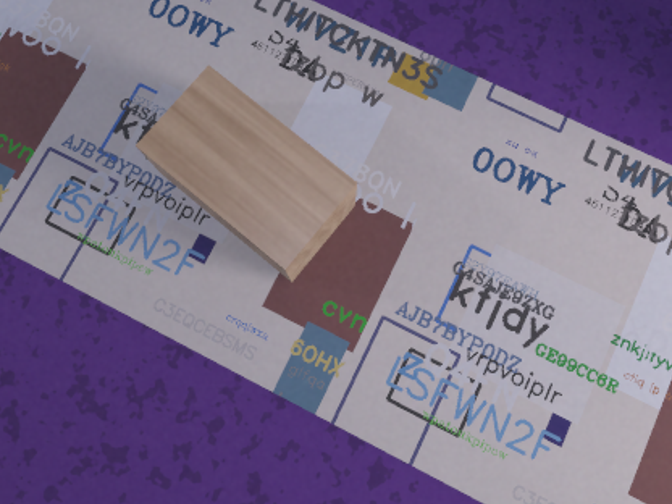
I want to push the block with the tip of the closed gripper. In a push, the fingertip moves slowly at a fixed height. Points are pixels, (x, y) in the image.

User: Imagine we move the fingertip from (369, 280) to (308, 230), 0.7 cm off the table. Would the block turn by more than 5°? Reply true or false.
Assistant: false

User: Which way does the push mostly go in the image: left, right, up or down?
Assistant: left
